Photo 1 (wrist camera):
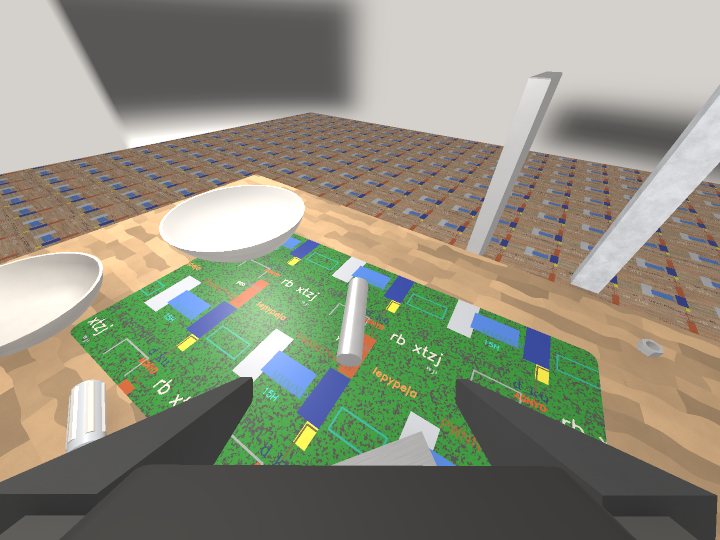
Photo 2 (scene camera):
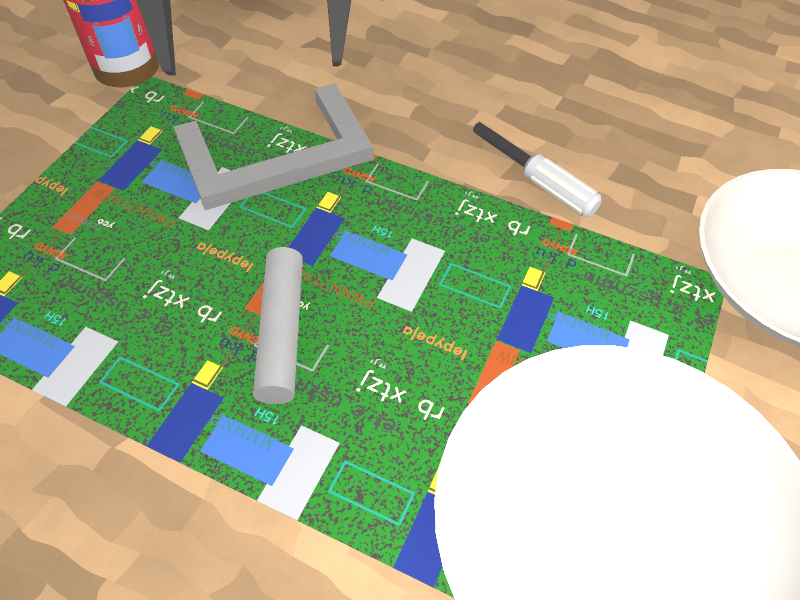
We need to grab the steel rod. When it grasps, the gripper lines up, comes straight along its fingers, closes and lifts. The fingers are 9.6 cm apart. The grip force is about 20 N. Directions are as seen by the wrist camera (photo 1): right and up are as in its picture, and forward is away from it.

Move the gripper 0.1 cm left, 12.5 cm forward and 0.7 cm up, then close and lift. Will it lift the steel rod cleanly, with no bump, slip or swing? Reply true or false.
false
